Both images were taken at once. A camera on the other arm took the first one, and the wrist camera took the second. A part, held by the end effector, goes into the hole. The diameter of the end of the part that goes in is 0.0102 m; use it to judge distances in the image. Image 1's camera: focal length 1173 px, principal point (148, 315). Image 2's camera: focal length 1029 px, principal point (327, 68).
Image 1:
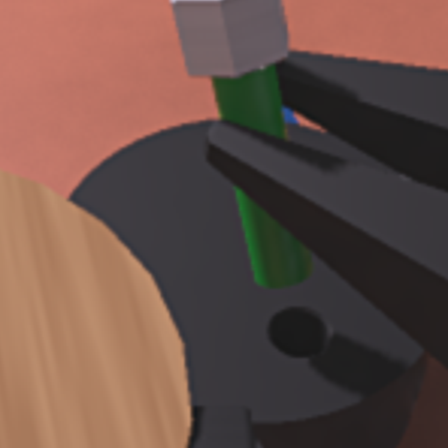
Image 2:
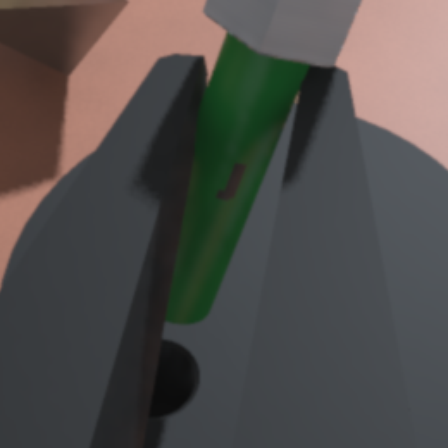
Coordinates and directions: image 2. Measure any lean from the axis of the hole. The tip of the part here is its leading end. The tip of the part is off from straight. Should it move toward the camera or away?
away
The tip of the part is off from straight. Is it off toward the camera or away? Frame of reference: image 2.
toward
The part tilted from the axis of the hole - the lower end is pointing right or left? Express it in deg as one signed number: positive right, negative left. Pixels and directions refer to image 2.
-18
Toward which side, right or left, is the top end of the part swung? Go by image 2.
right
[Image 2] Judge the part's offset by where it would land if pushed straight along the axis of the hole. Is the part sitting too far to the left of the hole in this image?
No
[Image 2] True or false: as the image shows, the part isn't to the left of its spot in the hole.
True
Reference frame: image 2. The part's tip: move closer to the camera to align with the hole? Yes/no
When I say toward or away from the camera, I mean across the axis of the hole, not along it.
Yes
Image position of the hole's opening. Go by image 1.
(300, 332)
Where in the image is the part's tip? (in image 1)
(284, 272)
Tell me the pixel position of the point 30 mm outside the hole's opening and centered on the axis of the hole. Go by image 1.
(317, 219)
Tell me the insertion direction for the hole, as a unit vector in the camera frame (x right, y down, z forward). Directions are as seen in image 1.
[0.01, 0.61, 0.79]
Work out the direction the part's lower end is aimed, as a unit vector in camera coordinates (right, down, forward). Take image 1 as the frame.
[0.23, 0.84, 0.49]
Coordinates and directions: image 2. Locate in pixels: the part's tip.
(173, 297)
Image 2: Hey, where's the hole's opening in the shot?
(155, 378)
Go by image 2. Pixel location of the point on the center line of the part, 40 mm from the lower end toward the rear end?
(277, 22)
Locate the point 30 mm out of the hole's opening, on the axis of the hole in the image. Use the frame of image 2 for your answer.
(149, 246)
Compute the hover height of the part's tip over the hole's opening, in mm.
12.6 mm
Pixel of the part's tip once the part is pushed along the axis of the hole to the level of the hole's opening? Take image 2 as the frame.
(174, 348)
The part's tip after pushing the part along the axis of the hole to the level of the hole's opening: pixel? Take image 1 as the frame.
(278, 317)
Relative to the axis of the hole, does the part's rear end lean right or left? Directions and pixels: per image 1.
Left
